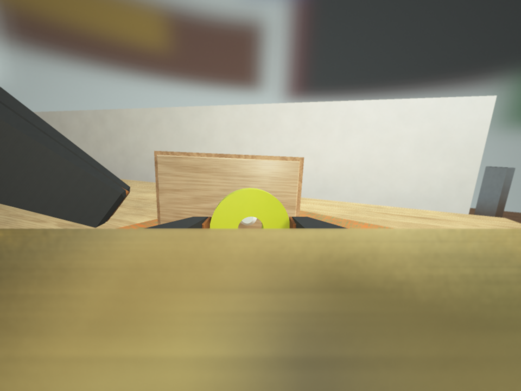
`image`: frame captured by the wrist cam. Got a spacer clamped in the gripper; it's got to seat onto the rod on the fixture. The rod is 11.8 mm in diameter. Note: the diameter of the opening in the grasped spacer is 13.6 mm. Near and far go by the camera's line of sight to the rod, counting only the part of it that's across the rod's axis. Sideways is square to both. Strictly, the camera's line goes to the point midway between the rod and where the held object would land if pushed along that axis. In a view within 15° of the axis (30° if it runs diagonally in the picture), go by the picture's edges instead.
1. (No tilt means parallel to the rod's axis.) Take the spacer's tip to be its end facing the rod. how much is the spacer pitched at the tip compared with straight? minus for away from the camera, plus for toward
-6°
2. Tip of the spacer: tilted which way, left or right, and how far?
10° to the left
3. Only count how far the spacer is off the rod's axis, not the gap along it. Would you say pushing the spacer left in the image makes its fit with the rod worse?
No
